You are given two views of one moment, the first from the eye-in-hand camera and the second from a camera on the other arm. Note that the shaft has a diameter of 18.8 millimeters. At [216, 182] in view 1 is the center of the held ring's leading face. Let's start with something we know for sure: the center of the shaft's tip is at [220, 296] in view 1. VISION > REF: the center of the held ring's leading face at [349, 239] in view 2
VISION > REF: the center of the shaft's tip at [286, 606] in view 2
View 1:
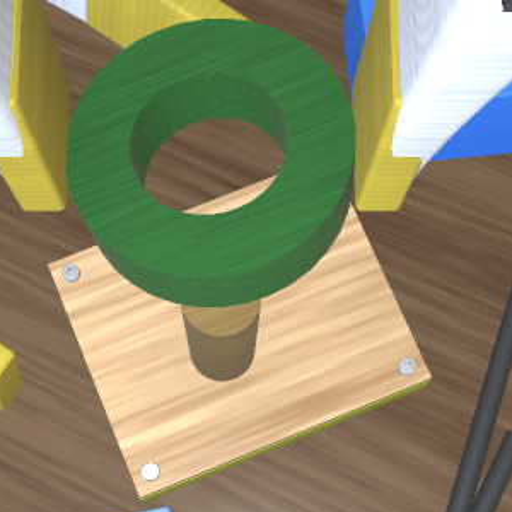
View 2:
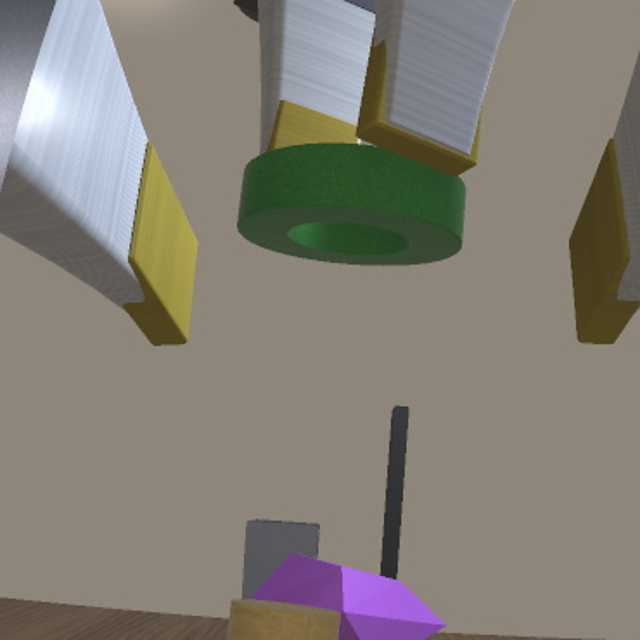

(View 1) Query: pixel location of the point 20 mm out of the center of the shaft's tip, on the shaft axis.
[219, 267]
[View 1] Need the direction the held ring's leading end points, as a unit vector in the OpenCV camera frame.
[0.10, 0.27, 0.96]
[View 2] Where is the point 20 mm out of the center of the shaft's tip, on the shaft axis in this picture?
[300, 490]
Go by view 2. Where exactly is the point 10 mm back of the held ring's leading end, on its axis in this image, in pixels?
[354, 188]
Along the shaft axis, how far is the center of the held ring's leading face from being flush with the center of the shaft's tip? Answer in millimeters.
66.7 mm
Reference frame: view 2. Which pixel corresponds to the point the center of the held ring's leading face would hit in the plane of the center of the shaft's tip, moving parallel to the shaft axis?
[299, 607]
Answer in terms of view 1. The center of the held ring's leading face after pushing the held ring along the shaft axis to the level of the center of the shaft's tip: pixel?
[220, 307]
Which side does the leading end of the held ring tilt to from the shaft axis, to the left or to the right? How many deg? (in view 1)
right, 6 degrees
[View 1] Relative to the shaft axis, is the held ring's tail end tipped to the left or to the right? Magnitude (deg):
left, 6 degrees
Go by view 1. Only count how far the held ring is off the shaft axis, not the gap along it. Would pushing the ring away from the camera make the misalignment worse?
No
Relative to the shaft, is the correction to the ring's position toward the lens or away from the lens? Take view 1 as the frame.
Away from the lens
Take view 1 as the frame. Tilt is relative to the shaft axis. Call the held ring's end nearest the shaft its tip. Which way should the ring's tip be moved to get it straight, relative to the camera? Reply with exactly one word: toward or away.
away
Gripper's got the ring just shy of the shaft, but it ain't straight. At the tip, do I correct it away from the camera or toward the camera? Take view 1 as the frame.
Away
